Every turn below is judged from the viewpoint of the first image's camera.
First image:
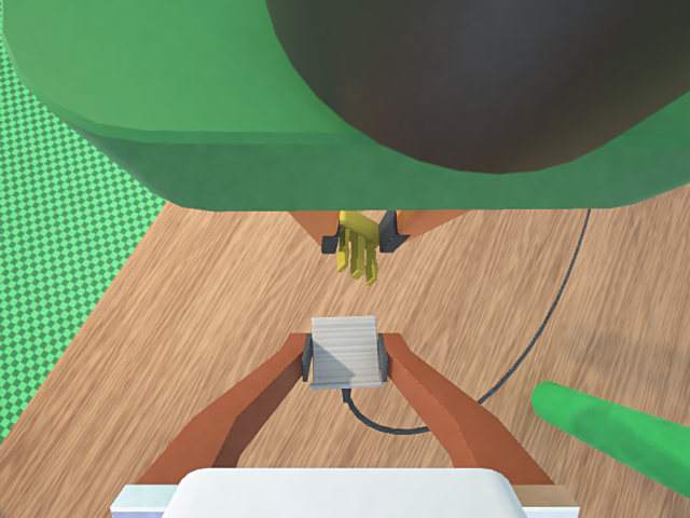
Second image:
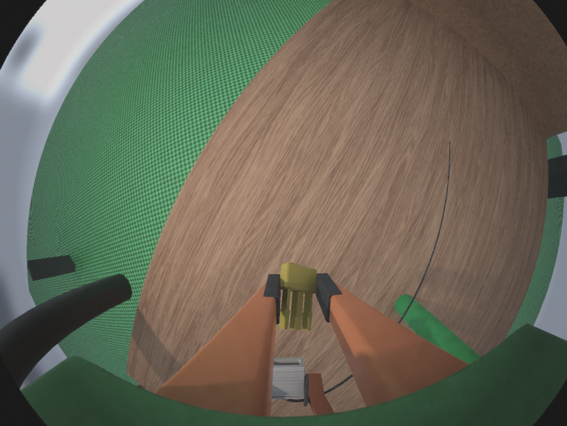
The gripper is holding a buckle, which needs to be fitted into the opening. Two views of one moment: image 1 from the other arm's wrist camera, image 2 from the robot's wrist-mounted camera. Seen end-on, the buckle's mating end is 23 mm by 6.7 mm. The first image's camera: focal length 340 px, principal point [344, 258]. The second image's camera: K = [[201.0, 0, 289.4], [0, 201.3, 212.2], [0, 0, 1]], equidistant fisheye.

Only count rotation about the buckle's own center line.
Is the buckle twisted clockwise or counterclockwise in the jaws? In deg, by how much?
Clockwise, 31.7°

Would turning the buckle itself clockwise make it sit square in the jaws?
No
